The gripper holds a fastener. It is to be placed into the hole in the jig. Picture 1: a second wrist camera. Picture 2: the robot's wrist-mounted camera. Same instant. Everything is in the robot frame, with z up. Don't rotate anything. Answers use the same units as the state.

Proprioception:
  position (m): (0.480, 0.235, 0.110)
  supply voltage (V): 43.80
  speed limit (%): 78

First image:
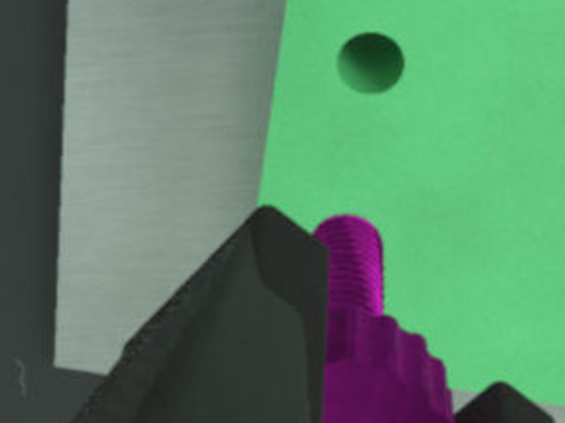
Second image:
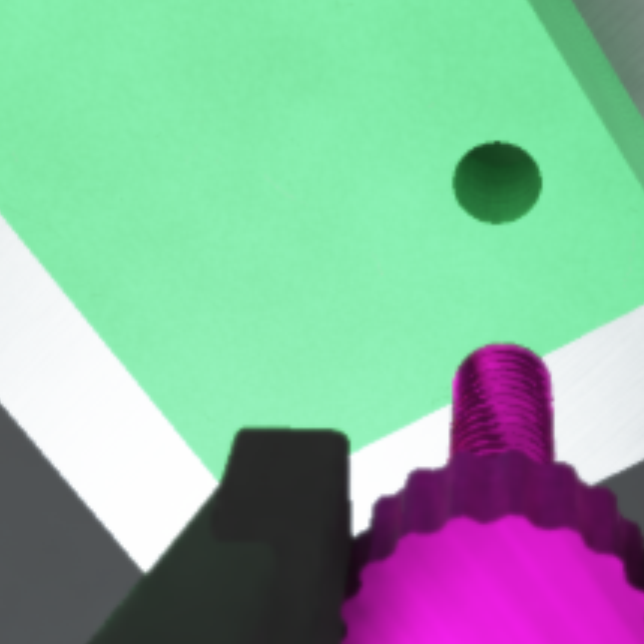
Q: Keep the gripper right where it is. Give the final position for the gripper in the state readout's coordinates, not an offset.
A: (0.480, 0.235, 0.110)

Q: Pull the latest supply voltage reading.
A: 43.80 V
